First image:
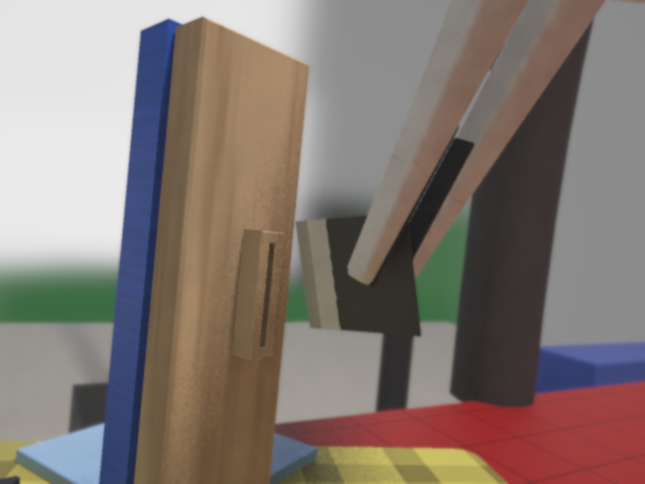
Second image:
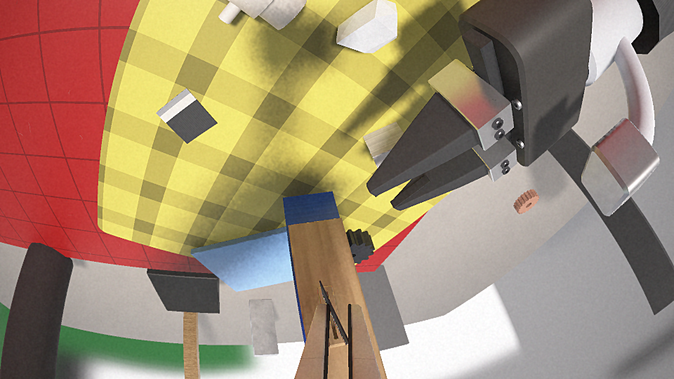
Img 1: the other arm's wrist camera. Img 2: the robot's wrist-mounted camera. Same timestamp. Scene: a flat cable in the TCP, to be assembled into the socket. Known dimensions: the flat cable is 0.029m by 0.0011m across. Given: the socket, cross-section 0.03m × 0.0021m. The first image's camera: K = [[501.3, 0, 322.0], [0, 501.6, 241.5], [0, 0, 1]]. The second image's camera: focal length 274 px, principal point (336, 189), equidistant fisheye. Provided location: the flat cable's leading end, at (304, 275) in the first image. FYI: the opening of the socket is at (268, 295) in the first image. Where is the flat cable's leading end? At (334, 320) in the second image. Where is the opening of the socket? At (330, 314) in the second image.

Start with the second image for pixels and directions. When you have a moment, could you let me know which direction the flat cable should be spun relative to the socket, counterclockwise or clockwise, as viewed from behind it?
Clockwise
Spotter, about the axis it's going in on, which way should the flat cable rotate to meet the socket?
Clockwise
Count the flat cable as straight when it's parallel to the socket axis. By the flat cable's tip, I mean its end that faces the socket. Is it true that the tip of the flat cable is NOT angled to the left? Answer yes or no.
yes
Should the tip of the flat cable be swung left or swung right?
It should be swung left.
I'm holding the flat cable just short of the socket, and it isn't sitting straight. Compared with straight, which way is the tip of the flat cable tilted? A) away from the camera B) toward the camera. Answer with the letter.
A
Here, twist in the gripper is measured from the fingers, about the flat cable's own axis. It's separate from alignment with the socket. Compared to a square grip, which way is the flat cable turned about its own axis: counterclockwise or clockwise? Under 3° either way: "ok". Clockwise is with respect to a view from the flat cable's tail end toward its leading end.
Counterclockwise
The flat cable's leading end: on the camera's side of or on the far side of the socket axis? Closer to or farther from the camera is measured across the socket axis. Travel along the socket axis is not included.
Camera's side
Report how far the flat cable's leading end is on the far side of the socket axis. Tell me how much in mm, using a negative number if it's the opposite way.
-7.1
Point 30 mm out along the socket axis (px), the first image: (347, 313)
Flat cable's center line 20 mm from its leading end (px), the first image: (366, 274)
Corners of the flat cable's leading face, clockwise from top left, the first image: (295, 222), (298, 221), (312, 326), (309, 327)
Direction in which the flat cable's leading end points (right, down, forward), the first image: [-0.79, 0.04, 0.61]
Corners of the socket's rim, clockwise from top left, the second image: (324, 291), (327, 291), (338, 338), (334, 339)
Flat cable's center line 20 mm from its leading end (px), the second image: (334, 315)
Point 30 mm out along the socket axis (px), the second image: (332, 297)
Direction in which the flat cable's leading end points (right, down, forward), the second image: [0.00, 0.57, 0.82]
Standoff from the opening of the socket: 13.8 mm
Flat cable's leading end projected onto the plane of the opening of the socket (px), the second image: (333, 326)
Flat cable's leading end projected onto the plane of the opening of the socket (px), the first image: (270, 269)
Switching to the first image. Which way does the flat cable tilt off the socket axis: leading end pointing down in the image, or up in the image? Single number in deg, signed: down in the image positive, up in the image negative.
8
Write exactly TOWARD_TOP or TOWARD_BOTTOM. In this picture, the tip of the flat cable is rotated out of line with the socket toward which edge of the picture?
TOWARD_BOTTOM
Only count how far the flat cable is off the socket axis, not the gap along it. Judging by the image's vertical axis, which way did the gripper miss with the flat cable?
Up
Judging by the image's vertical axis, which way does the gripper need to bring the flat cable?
Down
